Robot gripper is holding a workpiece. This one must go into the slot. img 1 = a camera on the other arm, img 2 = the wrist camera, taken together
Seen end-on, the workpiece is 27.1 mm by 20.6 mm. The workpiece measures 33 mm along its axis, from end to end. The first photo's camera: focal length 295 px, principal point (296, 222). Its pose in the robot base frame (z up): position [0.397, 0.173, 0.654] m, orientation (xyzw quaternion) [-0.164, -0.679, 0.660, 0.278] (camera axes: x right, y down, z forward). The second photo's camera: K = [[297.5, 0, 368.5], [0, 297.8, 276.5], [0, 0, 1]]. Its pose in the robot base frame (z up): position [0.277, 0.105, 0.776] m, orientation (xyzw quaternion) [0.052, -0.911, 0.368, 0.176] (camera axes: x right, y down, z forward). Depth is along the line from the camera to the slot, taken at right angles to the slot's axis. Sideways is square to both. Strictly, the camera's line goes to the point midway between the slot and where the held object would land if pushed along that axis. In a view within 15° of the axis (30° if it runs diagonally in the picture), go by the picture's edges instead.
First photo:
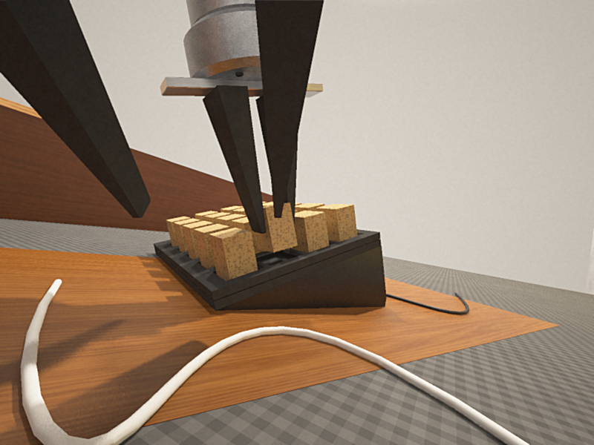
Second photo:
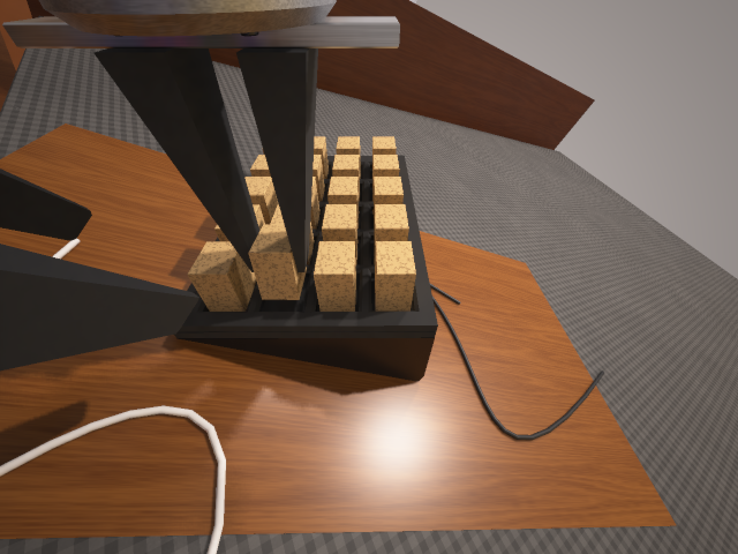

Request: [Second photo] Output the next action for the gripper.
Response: Tilt the workpiece's back end 3° left and 4° toward the camera, pivoting on its leading end. Move the workpiece 2 mm away from the camera. Then guide it straight in.
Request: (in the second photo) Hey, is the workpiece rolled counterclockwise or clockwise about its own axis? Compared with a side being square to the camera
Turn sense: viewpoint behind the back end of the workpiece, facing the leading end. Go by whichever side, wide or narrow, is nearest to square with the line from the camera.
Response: clockwise
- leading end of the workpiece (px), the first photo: (277, 248)
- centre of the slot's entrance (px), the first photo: (275, 255)
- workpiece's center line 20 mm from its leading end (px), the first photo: (272, 222)
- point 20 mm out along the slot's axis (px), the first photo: (271, 230)
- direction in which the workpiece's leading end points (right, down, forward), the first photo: [0.17, 0.98, 0.09]
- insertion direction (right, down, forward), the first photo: [0.14, 0.97, 0.18]
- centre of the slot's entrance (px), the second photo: (285, 288)
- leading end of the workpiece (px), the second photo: (285, 284)
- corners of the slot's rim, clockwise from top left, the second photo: (270, 270), (309, 270), (301, 309), (258, 309)
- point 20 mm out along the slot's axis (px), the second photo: (278, 265)
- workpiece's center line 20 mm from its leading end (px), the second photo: (280, 256)
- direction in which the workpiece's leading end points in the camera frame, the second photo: [-0.02, 0.76, 0.65]
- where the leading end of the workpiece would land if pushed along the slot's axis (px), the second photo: (287, 290)
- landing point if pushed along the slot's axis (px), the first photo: (278, 255)
